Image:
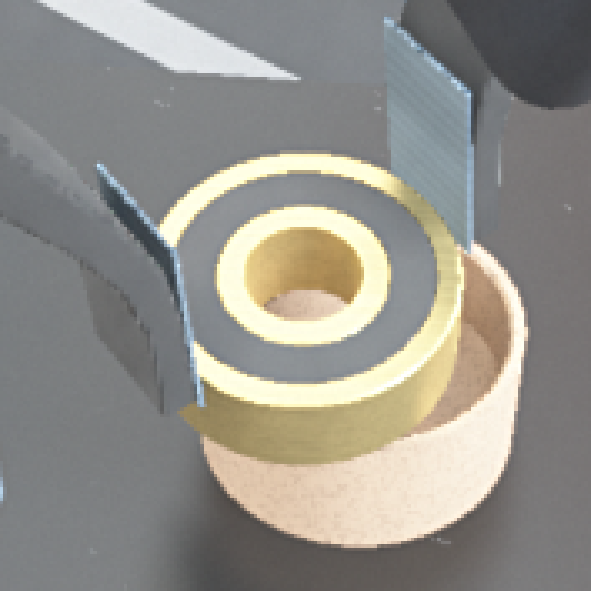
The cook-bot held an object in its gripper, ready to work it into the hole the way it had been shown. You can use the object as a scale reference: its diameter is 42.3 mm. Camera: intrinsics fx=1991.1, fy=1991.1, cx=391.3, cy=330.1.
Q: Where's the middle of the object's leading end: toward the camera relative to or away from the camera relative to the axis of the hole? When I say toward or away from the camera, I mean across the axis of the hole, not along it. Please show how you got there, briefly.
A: Bottom at (305, 336), hole at (361, 321)
Gap along the axis ≈ 4.9 mm
Pushed straight in, it lands at (304, 359)
Its miss has a component of 39.9 px toward the camera
Scale that way ≈ 5.26 px/mm
Offset = 39.9 / 5.26 = 7.6 mm
Final answer: Toward
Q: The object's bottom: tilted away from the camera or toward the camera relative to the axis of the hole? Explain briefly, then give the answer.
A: If it were straight, the object would be seen about 42° from end-on
It's seen about 36° from end-on
Its upper end leans 42 - 36 = 6° toward the camera, so its bottom points away from the camera
Final answer: Away
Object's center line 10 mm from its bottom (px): (303, 292)
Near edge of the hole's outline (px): (358, 438)
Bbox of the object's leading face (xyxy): [152, 217, 456, 465]
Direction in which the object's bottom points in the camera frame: [-0.02, 0.58, 0.81]
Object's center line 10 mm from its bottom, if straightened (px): (306, 286)
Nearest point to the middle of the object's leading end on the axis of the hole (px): (362, 298)
